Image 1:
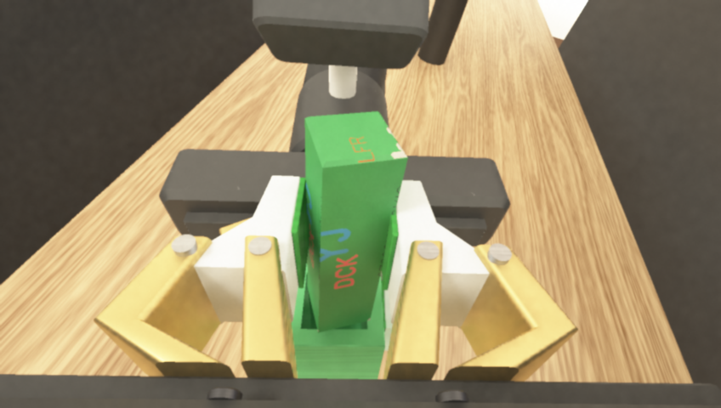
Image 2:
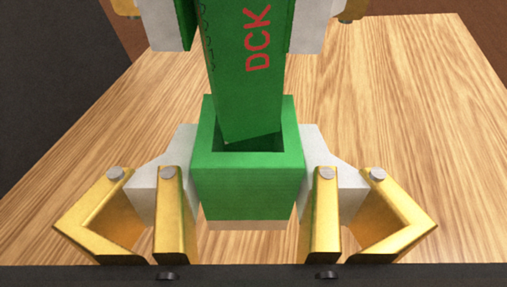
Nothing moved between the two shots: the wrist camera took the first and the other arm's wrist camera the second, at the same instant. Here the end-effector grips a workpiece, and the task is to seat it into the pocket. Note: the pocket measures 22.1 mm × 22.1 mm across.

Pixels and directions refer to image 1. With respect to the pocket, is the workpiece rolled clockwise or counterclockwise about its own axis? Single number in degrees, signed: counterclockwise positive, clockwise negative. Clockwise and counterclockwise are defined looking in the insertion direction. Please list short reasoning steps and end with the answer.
Across its tip, its midline runs from (314, 309) to (359, 299)
Matched to the pocket, that would run from (314, 303) to (360, 304)
So it's rolled about 16° counterclockwise
Answer: 16
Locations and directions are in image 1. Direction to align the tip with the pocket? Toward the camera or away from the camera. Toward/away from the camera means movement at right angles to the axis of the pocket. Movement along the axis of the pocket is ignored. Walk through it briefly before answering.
Image 1: tip at (337, 304), pocket at (335, 299)
Image 2: tip at (245, 119), pocket at (248, 125)
Let g be the gap along the axis, d the offset away from image 1's camera, and s the offset to the right in image 1
s ≈ 0.9 mm
In image 1 it looks -1.6 mm out along the axis: 0.5 g + 0.87 d - 0.01 s = -1.6
In image 2 it looks 1.9 mm out along the axis: 0.69 g - 0.72 d - 0.02 s = 1.9
Solving: g = 0.5 mm, d = -2.1 mm
Answer: away
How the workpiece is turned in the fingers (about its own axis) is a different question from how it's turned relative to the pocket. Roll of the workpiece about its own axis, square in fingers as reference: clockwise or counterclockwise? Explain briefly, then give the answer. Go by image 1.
Across its tip, its midline runs from (314, 309) to (359, 299)
Square in the fingers, that would run from (314, 303) to (360, 305)
So it's rolled about 17° counterclockwise
Answer: counterclockwise
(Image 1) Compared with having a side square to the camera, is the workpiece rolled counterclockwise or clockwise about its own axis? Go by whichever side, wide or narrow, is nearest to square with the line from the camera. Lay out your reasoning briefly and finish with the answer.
Across its tip, its midline runs from (314, 309) to (359, 299)
Square to the camera, that would run from (314, 302) to (360, 306)
So it's rolled about 19° counterclockwise
Answer: counterclockwise
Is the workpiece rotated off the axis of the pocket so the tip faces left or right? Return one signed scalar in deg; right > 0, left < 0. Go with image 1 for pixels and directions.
-2
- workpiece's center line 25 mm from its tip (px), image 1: (342, 260)
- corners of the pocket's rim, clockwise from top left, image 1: (306, 272), (365, 273), (367, 329), (300, 329)
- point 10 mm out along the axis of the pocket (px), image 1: (335, 283)
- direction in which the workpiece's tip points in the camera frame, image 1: [-0.09, 0.71, 0.70]
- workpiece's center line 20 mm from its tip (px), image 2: (241, 68)
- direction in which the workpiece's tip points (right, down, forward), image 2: [0.02, 0.63, 0.77]
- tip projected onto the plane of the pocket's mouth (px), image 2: (245, 121)
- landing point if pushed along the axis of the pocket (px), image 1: (337, 304)
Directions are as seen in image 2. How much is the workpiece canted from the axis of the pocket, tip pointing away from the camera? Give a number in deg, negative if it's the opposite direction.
0
